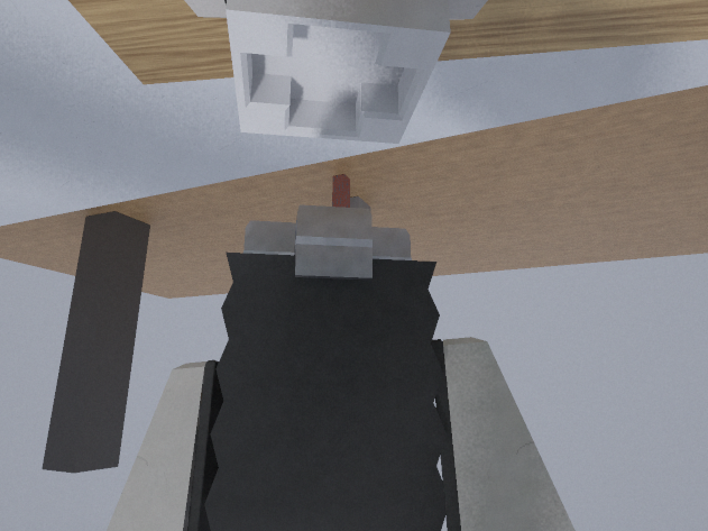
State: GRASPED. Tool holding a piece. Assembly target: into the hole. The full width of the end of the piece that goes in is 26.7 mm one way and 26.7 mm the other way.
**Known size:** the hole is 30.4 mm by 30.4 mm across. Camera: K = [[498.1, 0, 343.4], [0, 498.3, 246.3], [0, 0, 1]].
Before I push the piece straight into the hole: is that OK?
Yes. It's lined up and straight, so slide it straight in.

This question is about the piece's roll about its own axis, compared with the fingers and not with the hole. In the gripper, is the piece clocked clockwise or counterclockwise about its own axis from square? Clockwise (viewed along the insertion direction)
clockwise

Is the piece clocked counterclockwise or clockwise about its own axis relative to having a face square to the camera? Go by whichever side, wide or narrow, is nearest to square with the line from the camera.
clockwise

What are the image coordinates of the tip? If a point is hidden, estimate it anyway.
[326, 235]

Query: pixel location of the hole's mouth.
[329, 90]

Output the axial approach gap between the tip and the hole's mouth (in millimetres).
29

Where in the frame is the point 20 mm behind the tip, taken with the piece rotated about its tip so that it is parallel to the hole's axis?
[324, 353]

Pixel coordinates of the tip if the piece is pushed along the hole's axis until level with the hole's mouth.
[328, 91]

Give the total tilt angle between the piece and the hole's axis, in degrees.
0
